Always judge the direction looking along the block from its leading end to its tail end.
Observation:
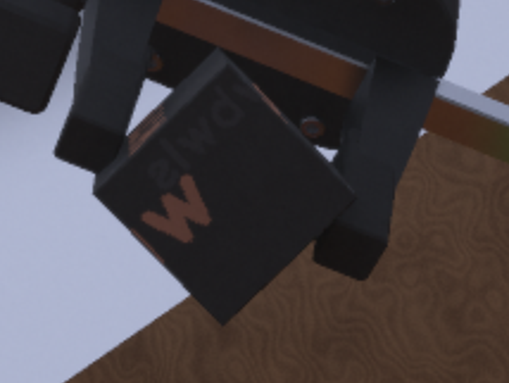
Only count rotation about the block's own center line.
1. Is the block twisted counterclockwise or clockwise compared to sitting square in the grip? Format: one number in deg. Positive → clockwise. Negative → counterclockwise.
24
